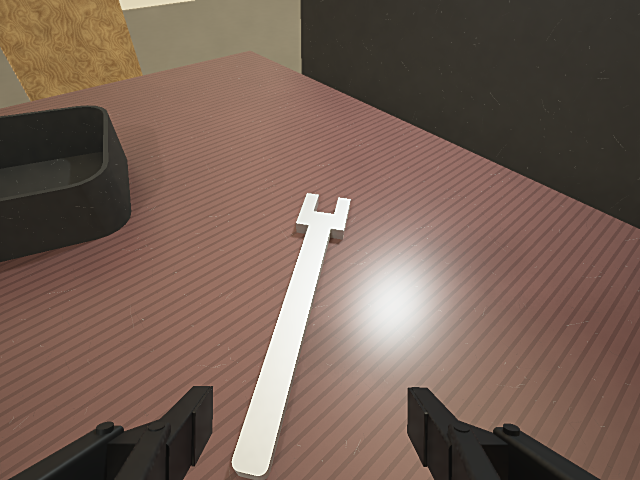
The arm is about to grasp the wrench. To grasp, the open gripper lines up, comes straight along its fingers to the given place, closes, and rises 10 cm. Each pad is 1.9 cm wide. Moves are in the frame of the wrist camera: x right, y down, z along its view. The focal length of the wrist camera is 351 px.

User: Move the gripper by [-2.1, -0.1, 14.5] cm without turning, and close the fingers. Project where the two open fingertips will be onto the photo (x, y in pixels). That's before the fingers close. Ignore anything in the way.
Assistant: [241, 321] and [337, 322]

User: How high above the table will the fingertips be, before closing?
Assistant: 1.2 cm

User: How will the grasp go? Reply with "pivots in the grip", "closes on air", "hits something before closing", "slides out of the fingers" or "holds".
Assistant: pivots in the grip

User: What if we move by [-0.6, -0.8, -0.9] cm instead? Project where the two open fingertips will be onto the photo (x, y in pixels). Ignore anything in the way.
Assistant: [189, 400] and [396, 401]

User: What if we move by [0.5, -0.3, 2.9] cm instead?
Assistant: [242, 374] and [403, 375]

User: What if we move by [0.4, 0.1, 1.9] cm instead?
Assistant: [235, 392] and [406, 393]

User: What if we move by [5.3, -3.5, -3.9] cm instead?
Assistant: [354, 354] and [620, 356]
